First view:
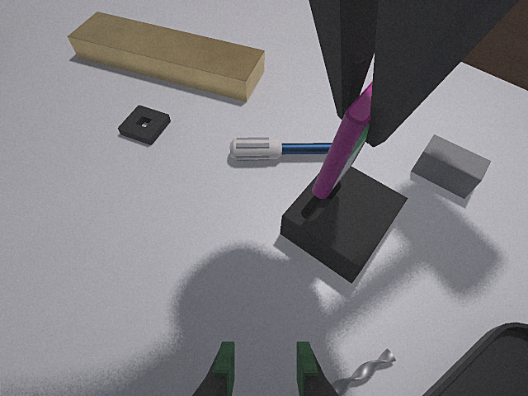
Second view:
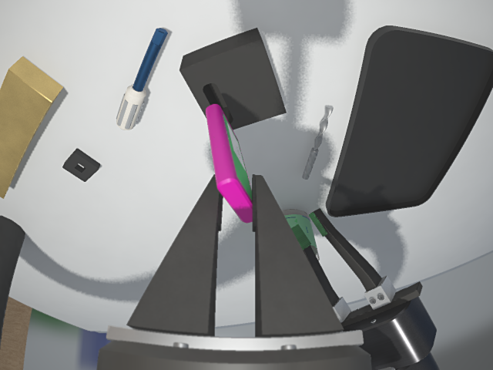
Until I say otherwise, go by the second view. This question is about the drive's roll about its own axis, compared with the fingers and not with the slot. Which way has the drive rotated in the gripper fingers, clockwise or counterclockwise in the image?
Counterclockwise
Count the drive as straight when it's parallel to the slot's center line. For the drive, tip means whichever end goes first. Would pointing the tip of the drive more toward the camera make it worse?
No
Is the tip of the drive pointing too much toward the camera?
No
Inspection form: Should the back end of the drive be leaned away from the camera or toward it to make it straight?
The back end should be leaned 2° away from the camera.
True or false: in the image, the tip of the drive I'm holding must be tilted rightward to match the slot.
True
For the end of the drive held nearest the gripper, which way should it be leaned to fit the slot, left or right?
left
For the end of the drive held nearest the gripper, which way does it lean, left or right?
right
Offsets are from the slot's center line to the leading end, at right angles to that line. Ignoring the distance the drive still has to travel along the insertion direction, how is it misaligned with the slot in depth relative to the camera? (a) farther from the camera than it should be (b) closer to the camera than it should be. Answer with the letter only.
b
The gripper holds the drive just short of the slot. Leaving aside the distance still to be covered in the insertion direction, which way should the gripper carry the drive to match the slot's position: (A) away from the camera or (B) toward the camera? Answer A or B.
A
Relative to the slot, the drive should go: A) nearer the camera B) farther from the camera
B
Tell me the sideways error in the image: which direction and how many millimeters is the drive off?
Right, 2 mm
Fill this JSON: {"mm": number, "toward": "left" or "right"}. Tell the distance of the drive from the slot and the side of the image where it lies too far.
{"mm": 2, "toward": "right"}
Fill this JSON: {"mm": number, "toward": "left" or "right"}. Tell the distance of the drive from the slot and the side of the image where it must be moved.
{"mm": 2, "toward": "left"}
